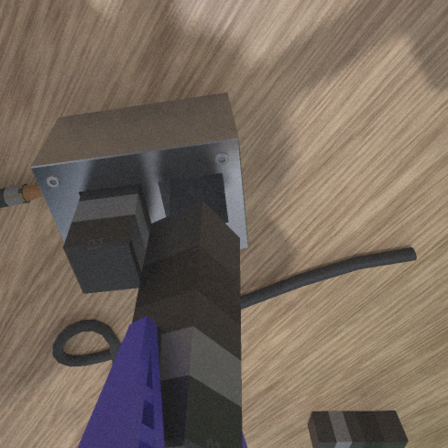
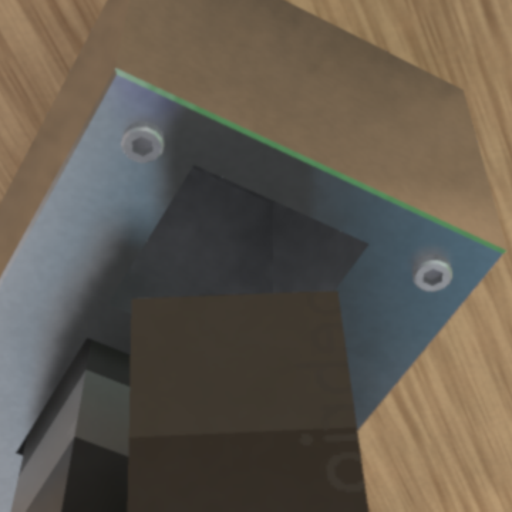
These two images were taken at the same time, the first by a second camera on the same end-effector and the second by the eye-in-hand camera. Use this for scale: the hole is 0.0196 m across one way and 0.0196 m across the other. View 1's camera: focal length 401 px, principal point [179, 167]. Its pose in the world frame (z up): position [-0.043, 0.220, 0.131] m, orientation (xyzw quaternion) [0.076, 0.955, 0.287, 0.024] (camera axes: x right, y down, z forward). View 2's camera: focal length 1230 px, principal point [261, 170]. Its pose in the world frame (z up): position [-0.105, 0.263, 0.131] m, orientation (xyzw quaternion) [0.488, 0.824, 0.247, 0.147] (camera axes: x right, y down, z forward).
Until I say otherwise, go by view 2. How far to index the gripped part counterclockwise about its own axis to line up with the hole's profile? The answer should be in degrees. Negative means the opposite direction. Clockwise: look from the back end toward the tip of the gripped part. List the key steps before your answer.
Across its tip, its midline runs from [146, 355] to [323, 348]
Matched to the hole, that would run from [155, 328] to [310, 374]
So it's rolled about 28° counterclockwise
Final answer: -28
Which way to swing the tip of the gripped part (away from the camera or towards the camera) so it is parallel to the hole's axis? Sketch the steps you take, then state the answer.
Tip at [235, 352]
10 mm back along its center line: [240, 442]
If it were straight, that would be at [232, 430]
The difference has a component of 14.1 px away from the camera
At about 8.22 px/mm, that's 14.1 / 8.22 = 1.7 mm
Its back end leans asin(1.7 / 10) = 10° that way, so its tip points towards the camera
Final answer: Away
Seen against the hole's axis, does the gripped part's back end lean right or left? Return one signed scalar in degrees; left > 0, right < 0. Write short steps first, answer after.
Tip at [235, 352]
10 mm back along its center line: [240, 442]
If it were straight, that would be at [232, 430]
The difference has a component of 7.9 px right
At about 11.5 px/mm, that's 7.9 / 11.5 = 0.7 mm
Its back end leans asin(0.7 / 10) = 4° that way, so its tip points left
Final answer: -4
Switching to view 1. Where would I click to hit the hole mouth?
[194, 202]
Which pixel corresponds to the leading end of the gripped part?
[195, 228]
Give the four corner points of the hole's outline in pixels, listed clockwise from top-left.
[157, 181], [222, 173], [228, 222], [168, 229]
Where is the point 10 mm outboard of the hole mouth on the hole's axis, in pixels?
[195, 224]
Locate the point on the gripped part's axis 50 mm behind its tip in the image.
[177, 428]
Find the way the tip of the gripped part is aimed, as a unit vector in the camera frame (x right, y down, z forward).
[0.10, -0.67, 0.73]
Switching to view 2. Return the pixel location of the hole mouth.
[236, 274]
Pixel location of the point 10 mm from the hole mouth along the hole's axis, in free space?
[234, 340]
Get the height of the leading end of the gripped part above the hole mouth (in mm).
11.6 mm
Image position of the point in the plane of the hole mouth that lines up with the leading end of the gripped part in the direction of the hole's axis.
[237, 274]
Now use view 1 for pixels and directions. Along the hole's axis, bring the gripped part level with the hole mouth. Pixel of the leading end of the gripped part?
[194, 203]
